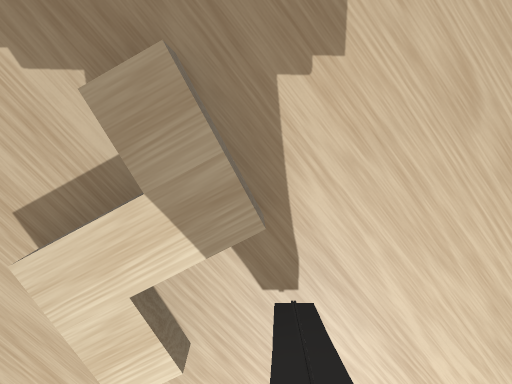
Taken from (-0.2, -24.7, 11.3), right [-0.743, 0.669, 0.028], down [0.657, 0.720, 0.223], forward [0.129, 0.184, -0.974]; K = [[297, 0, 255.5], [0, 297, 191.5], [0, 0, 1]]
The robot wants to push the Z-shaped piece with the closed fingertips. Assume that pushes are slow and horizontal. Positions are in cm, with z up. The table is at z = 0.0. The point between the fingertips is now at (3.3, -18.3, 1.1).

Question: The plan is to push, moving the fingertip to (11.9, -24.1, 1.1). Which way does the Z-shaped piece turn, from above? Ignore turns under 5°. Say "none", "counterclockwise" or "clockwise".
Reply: clockwise

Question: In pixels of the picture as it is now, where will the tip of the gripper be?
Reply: (27, 349)
